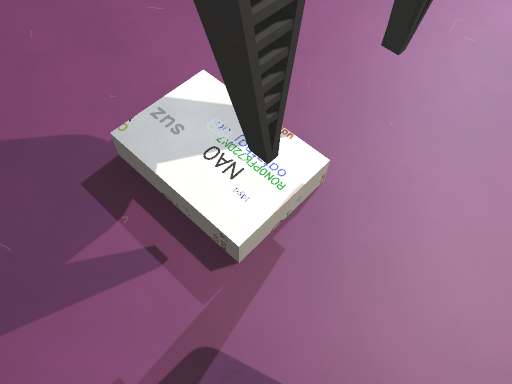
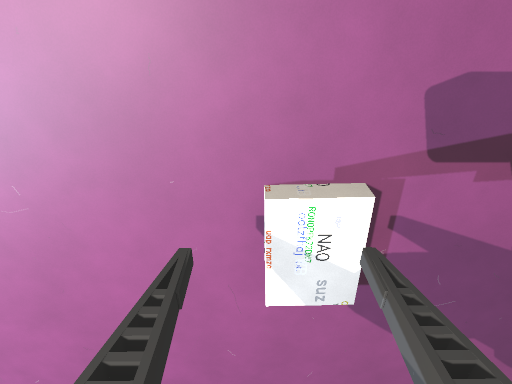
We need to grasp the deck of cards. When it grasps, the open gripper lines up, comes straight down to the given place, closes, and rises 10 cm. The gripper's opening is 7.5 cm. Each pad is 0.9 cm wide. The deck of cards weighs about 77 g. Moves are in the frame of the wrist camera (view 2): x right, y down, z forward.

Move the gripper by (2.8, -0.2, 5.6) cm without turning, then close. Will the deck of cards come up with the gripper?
Yes.

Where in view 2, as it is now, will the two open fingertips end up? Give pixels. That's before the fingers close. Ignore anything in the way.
(256, 233) and (373, 232)

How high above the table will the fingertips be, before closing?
1.0 cm

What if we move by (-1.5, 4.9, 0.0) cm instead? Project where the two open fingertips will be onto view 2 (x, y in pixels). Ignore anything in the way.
(159, 366) and (328, 365)

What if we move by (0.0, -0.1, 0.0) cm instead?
(192, 253) and (361, 253)
